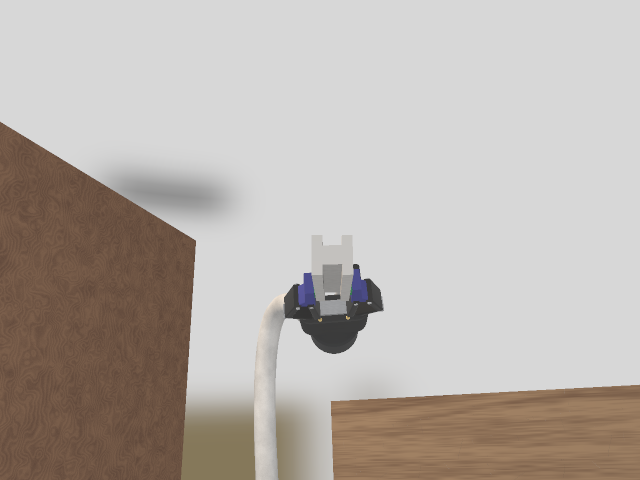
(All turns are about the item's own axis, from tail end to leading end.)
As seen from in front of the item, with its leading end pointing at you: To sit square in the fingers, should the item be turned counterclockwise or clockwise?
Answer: counterclockwise

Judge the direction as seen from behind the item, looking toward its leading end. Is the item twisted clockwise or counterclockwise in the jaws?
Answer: counterclockwise
